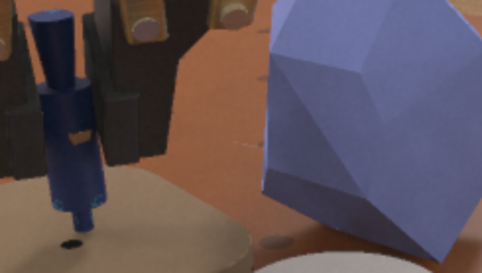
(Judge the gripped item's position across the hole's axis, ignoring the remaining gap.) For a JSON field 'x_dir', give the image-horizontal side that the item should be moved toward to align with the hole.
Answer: left
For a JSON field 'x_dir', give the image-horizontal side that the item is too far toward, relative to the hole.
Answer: right
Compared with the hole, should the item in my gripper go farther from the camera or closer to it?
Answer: It should go closer to the camera.
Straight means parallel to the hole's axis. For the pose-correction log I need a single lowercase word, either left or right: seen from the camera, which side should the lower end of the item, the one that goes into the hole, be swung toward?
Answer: left
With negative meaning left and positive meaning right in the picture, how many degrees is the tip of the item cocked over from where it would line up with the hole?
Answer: 2°
